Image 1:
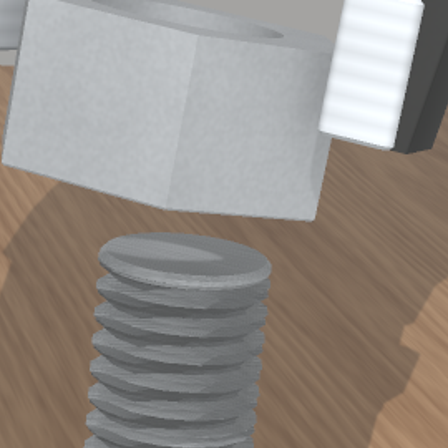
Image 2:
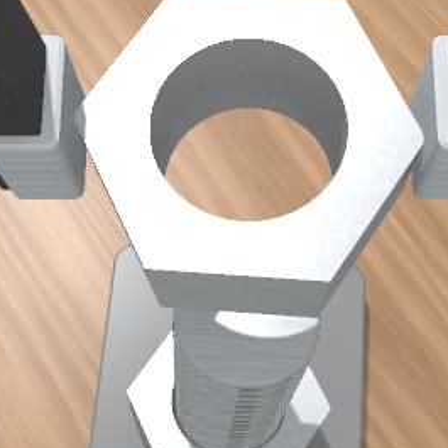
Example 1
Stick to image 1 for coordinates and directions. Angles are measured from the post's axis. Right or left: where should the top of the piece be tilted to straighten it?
left

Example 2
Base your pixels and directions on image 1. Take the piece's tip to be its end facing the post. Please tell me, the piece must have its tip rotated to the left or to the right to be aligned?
To the right.

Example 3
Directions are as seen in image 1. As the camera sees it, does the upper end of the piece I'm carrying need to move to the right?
No

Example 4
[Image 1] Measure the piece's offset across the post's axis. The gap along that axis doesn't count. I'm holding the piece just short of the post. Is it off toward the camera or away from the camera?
It's off toward the camera.

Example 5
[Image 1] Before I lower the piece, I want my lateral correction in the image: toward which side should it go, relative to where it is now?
The right.

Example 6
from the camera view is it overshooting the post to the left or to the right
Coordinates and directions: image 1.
to the left

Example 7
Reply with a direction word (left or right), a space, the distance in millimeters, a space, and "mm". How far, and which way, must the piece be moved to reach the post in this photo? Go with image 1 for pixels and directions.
right 5.0 mm

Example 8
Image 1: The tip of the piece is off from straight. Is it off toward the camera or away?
toward

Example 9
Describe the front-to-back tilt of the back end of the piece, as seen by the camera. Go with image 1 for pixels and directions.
Leaning away from the camera

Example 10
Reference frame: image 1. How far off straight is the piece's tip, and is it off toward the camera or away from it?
4°, toward the camera
